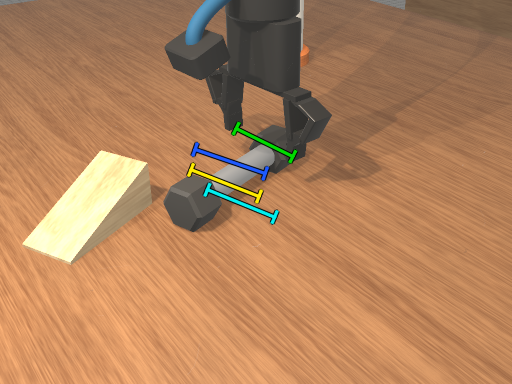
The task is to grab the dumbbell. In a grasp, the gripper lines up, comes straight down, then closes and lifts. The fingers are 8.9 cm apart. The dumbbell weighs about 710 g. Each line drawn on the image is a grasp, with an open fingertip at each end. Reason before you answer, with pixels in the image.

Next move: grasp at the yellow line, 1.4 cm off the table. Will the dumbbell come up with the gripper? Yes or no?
Open fingertips: (191, 169) and (258, 196)
Way in: clear.
The fingers overlap it by 1.9 cm from their tips.
Width at the pads: 2.4 cm
Once gripped, the pads press on it head-on.
Weight: about 710 g
Center of mass: (236, 173), 1.2 cm horizontally from the middle of where it's gripped
The pads can hold that.
Answer: Yes
